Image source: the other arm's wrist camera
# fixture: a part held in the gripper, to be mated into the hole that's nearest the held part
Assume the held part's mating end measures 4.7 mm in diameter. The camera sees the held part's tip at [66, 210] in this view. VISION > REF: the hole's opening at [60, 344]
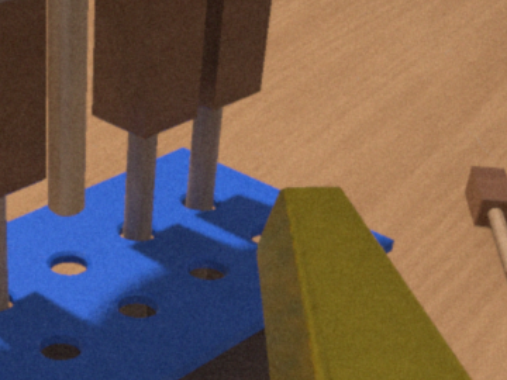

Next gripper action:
Swing the part's rear end 2.3° toward the camera, pivoting on its tip. Move the part 0.6 mm left. Then slide it straight in.
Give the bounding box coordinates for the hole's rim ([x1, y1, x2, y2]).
[39, 331, 82, 358]
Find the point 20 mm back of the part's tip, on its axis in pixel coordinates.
[67, 58]
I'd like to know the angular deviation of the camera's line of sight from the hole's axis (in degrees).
53.0°
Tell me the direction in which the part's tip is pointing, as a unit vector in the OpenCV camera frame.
[0.02, 0.85, 0.53]
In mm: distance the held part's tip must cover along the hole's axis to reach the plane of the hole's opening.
21.8 mm
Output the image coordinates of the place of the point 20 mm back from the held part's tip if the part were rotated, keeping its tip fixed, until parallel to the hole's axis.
[67, 60]
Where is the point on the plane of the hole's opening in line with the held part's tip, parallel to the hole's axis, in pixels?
[65, 346]
